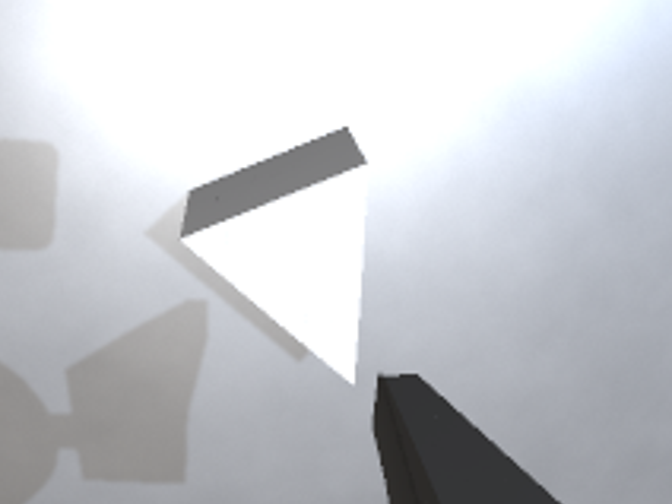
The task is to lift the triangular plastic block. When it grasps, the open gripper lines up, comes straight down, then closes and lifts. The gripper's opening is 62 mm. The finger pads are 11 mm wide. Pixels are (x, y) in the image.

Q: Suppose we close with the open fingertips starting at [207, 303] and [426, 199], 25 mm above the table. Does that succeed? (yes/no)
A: yes
